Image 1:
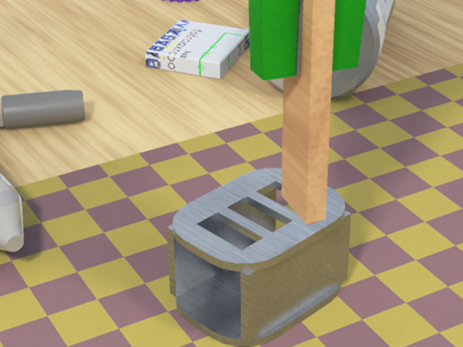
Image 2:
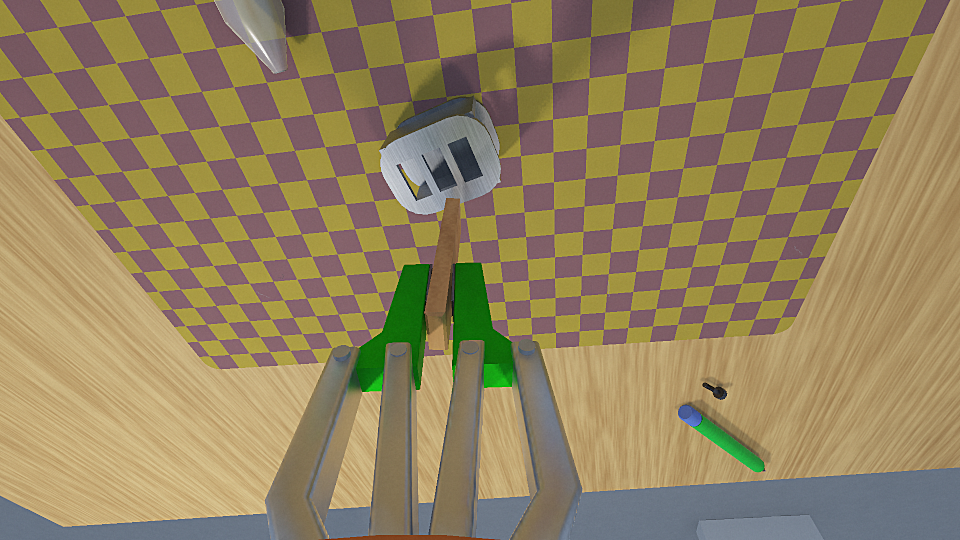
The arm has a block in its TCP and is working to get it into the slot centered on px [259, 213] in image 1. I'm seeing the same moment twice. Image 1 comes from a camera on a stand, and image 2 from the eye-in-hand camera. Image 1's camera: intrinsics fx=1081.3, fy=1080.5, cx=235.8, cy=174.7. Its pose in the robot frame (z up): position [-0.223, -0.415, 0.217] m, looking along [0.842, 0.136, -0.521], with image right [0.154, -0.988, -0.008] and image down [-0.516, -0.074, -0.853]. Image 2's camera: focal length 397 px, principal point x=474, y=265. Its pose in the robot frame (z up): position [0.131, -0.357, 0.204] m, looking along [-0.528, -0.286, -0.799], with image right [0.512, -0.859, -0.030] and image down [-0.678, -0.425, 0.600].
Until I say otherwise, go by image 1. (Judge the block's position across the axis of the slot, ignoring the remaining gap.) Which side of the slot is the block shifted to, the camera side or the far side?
The camera side, 12.6 mm.

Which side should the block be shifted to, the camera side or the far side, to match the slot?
The far side, 12.6 mm.

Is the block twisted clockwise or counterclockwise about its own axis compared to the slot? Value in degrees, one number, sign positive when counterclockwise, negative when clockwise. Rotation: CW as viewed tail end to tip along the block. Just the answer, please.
-22.0

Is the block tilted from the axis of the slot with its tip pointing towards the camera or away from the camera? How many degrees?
0.0°

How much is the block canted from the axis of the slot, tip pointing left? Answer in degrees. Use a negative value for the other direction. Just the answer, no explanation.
0.0
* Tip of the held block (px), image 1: x=303, y=209
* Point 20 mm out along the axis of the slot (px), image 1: x=259, y=158
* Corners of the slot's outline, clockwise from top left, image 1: x=226, y=207, x=247, y=196, x=293, y=220, x=272, y=232
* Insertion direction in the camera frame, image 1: [0.01, 0.85, 0.52]
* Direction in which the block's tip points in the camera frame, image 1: [0.01, 0.85, 0.52]
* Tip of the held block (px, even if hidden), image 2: x=453, y=213
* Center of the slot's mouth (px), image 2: x=439, y=170
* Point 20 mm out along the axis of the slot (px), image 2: x=435, y=189
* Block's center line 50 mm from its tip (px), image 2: x=444, y=281
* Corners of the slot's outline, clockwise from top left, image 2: x=421, y=154, x=439, y=147, x=457, y=185, x=440, y=192
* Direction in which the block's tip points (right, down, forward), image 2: [0.03, -0.60, 0.80]
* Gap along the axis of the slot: 10.1 mm
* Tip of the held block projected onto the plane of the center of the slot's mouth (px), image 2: x=455, y=203
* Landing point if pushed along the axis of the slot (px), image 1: x=302, y=237

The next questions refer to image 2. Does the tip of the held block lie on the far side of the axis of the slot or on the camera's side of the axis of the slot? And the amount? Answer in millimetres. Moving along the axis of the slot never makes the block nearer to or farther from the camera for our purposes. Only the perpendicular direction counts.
Far side, 15.1 mm

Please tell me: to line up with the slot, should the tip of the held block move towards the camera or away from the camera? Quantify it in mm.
Towards, 15.1 mm
